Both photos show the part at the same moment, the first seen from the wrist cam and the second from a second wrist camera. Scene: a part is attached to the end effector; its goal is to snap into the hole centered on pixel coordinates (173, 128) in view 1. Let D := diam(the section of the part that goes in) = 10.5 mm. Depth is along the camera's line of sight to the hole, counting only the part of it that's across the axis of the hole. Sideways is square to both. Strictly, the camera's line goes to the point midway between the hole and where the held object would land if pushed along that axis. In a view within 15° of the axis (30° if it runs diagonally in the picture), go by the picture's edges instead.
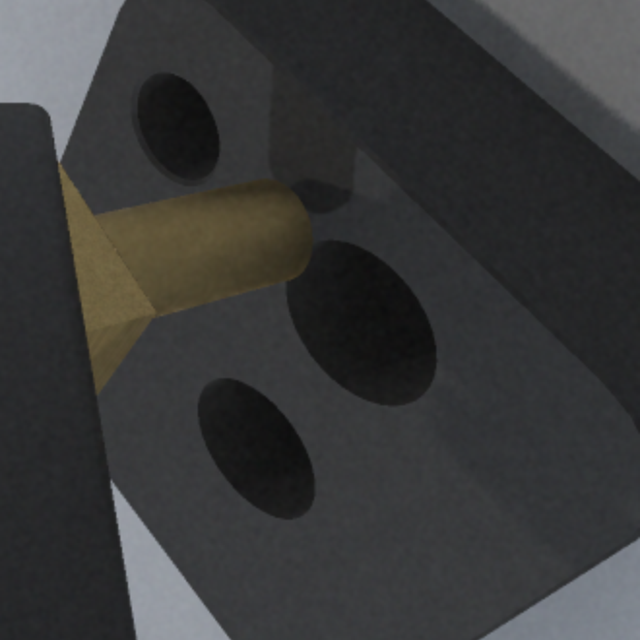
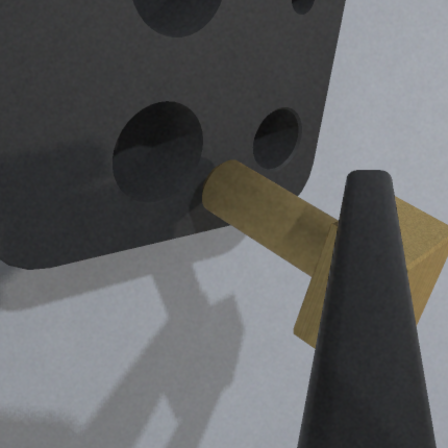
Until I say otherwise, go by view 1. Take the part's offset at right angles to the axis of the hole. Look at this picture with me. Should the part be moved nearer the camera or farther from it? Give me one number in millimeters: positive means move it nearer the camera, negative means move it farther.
-12.2 mm

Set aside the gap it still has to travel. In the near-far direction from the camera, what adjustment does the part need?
Move it farther from the camera.

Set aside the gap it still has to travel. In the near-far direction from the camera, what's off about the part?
It's too near the camera.

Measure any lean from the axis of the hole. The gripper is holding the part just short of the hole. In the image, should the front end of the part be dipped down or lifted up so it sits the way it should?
up

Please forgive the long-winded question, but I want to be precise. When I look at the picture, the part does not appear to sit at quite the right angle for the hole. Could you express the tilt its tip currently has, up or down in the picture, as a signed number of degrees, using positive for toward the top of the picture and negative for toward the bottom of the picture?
-11°

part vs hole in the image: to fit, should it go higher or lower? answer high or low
high

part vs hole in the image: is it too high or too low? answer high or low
low

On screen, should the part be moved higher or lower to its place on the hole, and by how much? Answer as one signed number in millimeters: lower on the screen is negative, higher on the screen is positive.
+14.7 mm
